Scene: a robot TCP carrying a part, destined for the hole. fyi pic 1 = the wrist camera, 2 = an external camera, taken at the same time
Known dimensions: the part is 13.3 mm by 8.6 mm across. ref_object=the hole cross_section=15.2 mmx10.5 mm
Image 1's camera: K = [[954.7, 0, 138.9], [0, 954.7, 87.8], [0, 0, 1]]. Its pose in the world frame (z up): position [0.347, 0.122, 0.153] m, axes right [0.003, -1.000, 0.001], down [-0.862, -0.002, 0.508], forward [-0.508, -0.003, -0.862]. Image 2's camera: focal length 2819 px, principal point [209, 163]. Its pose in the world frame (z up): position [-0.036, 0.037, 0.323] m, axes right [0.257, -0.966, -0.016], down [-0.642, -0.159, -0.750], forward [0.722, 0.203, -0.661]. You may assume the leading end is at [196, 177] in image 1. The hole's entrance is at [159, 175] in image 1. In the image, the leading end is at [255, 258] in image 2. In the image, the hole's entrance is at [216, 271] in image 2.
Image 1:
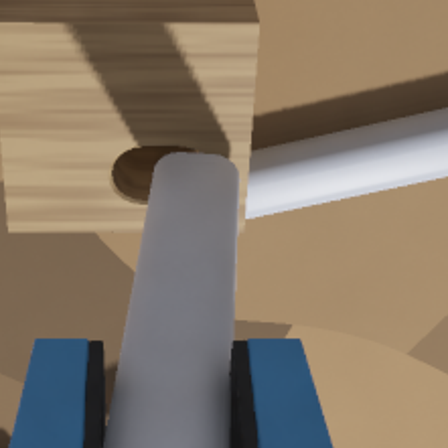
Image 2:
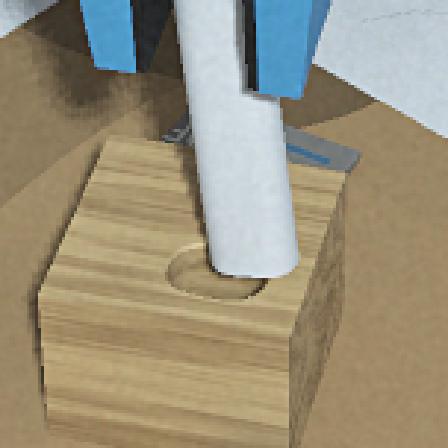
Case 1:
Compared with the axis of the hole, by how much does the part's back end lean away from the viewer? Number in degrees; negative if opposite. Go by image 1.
-3

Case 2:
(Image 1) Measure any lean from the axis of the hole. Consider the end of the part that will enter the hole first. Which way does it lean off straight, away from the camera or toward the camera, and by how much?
Away from the camera, 3°

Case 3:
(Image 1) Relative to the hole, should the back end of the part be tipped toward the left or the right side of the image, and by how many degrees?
Toward the right side, 6 degrees

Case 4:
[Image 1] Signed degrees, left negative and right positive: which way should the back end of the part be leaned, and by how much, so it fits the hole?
+6°

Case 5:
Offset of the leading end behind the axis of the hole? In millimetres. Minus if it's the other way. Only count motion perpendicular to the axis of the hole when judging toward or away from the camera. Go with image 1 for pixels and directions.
-1

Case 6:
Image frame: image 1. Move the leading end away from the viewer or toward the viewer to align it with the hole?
Away
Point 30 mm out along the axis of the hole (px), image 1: [164, 311]
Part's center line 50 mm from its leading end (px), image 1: [168, 430]
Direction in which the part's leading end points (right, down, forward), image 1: [0.11, -0.46, 0.88]
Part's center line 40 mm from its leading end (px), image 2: [225, 41]
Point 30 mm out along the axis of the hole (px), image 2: [213, 120]
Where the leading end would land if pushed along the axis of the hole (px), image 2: [255, 270]
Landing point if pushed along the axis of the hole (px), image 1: [195, 167]

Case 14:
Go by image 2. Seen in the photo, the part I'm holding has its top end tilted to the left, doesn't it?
Yes
